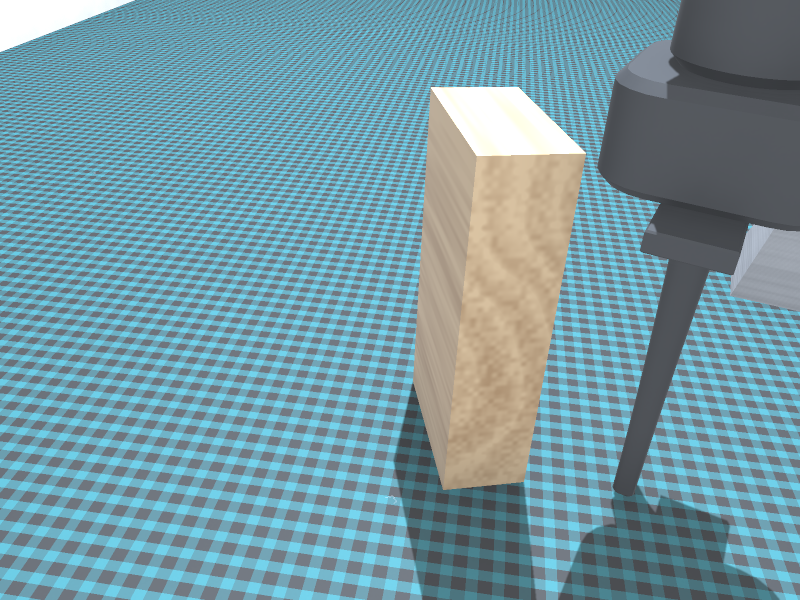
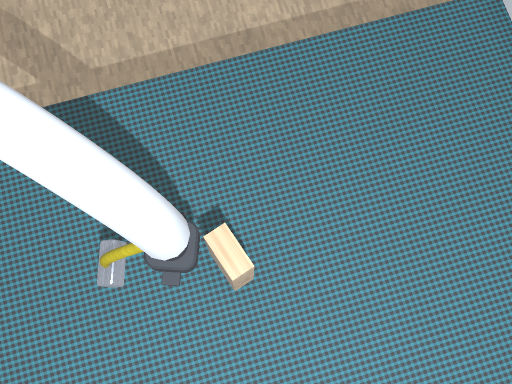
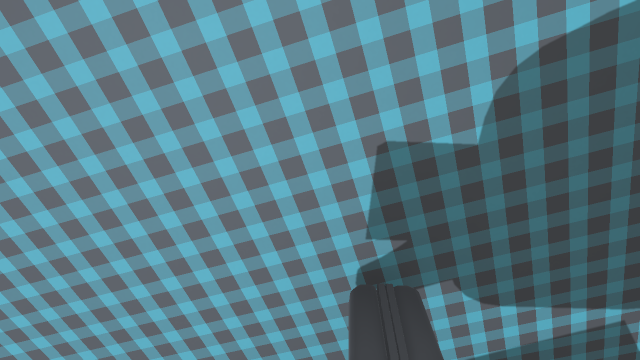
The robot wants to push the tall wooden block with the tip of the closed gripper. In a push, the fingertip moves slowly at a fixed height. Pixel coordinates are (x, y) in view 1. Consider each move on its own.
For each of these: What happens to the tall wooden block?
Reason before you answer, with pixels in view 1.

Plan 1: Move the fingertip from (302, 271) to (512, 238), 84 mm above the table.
Center of mass: (479, 293)
The push is 84 mm up, and the edge of the base is 16 mm past the center of mass.
Tipping takes table friction over about 0.2, and most tables have more.
Answer: It starts to tip over.

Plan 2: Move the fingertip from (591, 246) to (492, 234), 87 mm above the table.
Center of mass: (479, 293)
The push is 87 mm up, and the edge of the base is 17 mm past the center of mass.
Tipping takes table friction over about 0.2, and most tables have more.
Answer: It starts to tip over.
